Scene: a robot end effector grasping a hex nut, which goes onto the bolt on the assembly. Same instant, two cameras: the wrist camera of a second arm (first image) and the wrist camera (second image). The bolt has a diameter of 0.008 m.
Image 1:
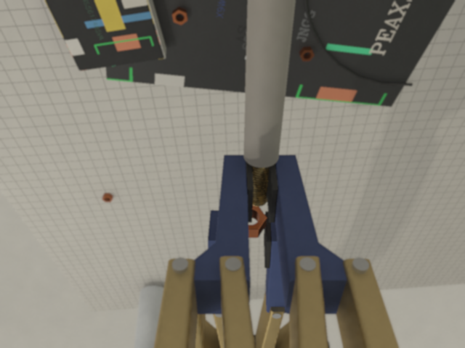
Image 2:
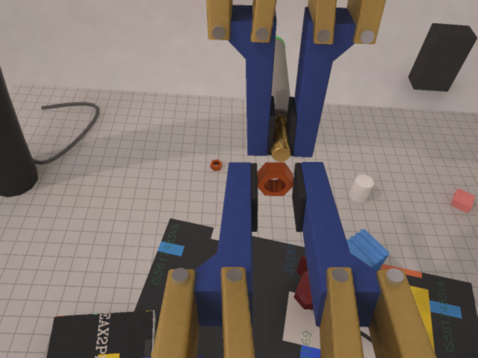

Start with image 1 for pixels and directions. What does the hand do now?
Tilt the hex nut's tail end 5° nearer to the camera, pivoting on its leading end. Move the hex nut 3.1 mm to the right. Then push it straight on.
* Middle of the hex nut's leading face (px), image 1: (249, 216)
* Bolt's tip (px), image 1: (258, 199)
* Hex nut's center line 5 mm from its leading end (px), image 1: (249, 223)
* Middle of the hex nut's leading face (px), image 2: (274, 172)
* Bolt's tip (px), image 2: (281, 155)
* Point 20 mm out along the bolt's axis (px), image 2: (283, 188)
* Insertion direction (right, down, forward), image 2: [0.03, -0.68, 0.73]
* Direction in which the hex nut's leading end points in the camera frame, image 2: [0.03, -0.74, 0.67]
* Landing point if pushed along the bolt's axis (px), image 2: (273, 155)
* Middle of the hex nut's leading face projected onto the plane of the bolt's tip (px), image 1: (250, 199)
